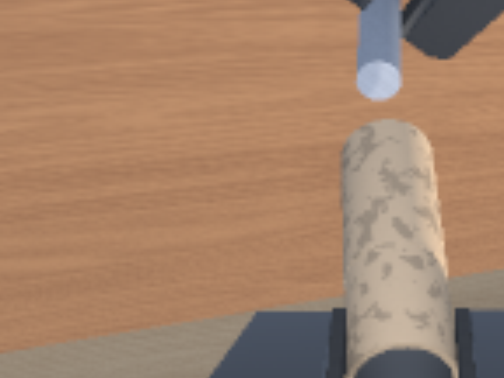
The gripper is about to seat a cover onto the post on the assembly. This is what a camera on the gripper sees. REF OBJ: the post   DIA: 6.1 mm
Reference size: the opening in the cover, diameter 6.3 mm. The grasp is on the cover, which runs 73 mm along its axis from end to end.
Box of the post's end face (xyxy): [356, 61, 401, 100]
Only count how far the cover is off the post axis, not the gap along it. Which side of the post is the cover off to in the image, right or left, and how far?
Right, 1.2 mm
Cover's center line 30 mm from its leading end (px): (399, 337)
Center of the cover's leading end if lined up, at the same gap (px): (377, 148)
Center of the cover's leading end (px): (386, 155)
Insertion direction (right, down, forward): [-0.01, -0.45, 0.89]
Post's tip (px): (378, 80)
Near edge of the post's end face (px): (378, 61)
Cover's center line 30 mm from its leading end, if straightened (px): (385, 328)
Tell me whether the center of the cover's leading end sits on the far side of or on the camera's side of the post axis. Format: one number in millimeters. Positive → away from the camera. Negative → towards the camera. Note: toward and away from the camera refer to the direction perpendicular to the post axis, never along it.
1.0
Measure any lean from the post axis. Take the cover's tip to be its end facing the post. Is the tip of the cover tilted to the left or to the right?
The tip is tilted to the left.
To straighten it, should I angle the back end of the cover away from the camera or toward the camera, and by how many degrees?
Toward the camera, 2 degrees
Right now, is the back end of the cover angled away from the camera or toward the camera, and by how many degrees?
Away from the camera, 2 degrees
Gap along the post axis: 15.8 mm
